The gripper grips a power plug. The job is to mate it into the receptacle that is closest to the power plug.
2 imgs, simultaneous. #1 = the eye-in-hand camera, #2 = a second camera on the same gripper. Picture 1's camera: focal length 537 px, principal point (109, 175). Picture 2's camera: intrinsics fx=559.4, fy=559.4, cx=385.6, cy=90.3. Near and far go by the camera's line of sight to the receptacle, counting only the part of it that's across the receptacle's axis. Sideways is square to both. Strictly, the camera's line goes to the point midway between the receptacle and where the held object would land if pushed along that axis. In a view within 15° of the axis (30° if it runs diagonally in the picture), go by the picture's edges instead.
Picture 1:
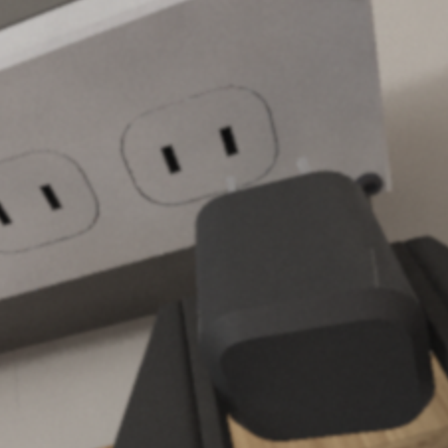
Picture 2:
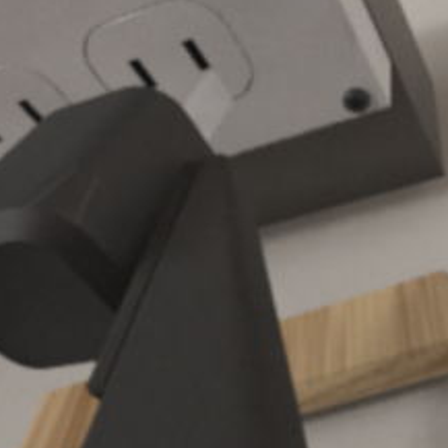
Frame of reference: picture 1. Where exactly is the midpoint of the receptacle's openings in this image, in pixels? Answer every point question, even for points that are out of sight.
(199, 150)
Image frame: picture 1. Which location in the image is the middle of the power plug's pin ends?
(268, 180)
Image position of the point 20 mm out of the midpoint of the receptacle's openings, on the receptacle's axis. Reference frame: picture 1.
(214, 209)
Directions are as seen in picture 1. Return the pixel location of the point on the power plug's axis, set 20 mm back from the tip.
(286, 251)
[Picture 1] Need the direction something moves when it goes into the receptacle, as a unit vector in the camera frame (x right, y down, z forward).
[0.00, -0.57, 0.82]
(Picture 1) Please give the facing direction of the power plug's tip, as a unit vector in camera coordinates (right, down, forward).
[0.11, -0.53, 0.84]
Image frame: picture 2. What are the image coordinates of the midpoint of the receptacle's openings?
(169, 64)
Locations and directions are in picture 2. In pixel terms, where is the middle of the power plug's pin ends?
(190, 95)
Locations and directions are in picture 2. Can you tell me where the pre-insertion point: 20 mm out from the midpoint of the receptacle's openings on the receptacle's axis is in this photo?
(133, 126)
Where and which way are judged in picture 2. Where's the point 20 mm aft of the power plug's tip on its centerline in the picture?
(134, 170)
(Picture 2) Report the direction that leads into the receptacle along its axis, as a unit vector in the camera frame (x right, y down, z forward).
[0.00, -0.57, 0.82]
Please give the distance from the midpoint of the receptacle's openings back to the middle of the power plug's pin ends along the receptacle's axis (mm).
16.6
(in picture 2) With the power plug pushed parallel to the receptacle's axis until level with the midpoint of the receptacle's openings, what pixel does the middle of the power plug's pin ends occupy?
(214, 47)
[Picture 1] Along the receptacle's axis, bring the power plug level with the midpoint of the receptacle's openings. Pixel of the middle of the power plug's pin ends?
(249, 134)
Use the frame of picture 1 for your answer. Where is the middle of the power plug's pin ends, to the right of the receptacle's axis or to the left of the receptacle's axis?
Right
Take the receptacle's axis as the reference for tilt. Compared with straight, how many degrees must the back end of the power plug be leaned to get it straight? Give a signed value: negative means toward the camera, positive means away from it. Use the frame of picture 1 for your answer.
+5°
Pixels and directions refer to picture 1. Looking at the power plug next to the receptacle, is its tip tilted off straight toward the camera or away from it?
Its tip is tilted off away from the camera.
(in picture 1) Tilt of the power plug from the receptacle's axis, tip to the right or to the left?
Right
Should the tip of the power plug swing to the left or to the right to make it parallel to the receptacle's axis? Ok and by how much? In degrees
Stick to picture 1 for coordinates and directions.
5° left
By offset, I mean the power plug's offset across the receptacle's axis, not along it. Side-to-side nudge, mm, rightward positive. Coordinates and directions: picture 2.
-6.0 mm
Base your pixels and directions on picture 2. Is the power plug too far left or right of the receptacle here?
right
